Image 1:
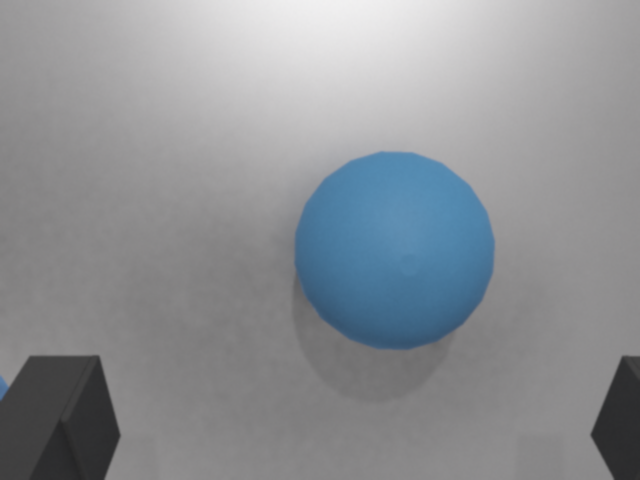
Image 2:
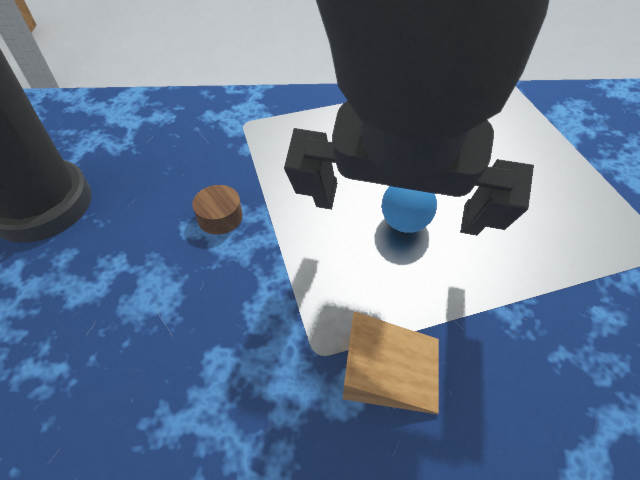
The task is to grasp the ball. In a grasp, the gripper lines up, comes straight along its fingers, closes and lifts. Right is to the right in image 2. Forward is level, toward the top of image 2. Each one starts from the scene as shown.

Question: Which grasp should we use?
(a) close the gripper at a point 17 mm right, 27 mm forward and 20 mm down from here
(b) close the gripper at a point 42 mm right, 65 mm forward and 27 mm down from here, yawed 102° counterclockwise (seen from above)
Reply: (a)
